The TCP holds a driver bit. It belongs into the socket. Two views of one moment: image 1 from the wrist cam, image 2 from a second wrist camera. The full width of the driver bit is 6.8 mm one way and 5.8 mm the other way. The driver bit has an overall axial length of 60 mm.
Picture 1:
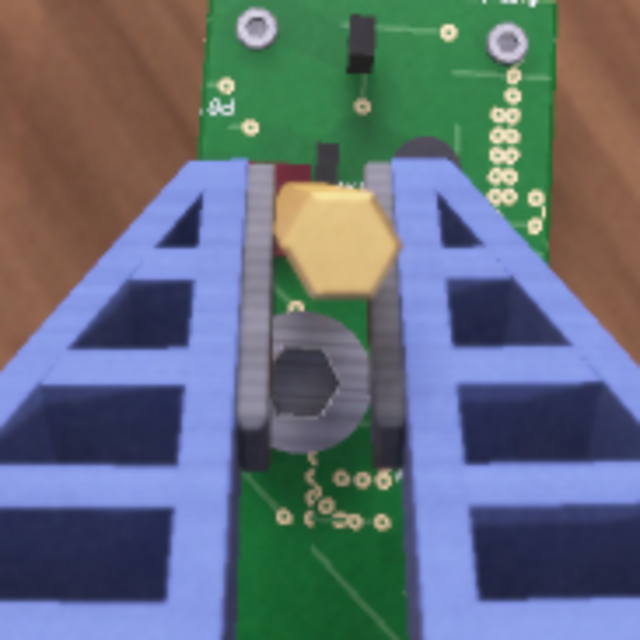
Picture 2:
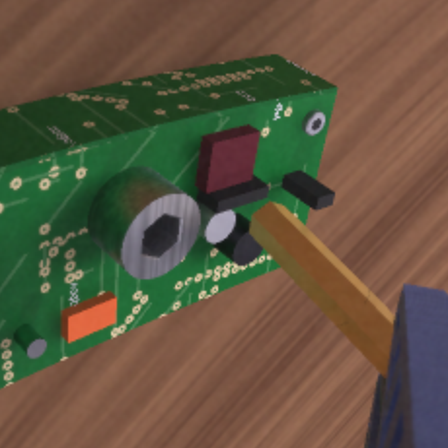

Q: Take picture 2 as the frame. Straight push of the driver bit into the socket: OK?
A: Not yet. Tilt the driver bit's tail end 8° toward the top of the picture and 4° to the far side, pivoting on its tip. Twist it 3° clockwise, as seen from its tail end. Shift the driver bit 11.3 mm toward the bottom of the picture and 11.2 mm to the near side. Then slide it straight in.
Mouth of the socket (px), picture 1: [301, 382]
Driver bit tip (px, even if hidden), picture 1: [302, 214]
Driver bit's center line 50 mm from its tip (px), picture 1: [332, 238]
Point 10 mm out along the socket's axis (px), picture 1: [299, 382]
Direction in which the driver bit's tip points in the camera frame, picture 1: [-0.07, -0.09, 0.99]
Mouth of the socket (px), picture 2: [162, 237]
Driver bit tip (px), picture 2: [265, 217]
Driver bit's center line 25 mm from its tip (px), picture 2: [365, 321]
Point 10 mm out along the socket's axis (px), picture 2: [205, 272]
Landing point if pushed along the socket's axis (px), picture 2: [247, 204]
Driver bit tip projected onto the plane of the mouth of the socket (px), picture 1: [303, 219]
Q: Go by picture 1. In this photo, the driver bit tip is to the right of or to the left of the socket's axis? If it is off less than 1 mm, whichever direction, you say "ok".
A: ok
